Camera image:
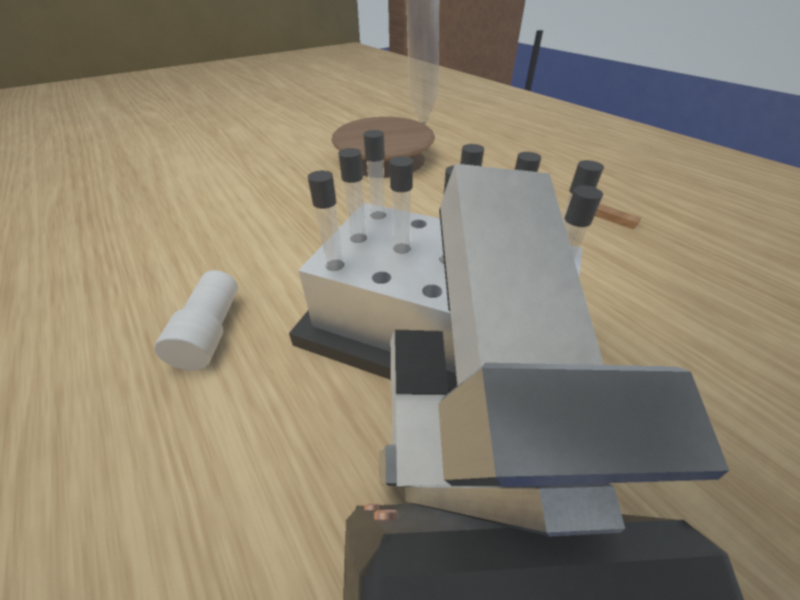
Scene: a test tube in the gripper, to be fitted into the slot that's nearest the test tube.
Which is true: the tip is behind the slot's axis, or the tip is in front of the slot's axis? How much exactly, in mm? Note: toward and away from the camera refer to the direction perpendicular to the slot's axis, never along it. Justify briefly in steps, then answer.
Tip at (423, 122), slot at (432, 291)
Gap along the axis ≈ 77.6 mm
Pushed straight in, it lands at (417, 294)
Its miss has a component of 3.7 px toward the viewer
Scale that way ≈ 1.41 px/mm
Offset = 3.7 / 1.41 = 2.6 mm
Answer: In front, 2.6 mm
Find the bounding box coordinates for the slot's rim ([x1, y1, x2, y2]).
[421, 284, 442, 298]
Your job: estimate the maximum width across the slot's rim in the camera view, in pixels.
21 px
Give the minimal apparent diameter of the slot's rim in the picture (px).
14 px
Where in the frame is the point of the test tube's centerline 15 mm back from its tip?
(423, 70)
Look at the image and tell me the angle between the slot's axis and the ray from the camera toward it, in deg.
48°
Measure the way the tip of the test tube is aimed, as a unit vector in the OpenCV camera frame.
[0.05, 0.78, 0.63]
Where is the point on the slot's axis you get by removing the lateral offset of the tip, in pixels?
(444, 120)
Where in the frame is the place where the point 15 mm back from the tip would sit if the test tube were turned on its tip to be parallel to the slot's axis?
(425, 70)
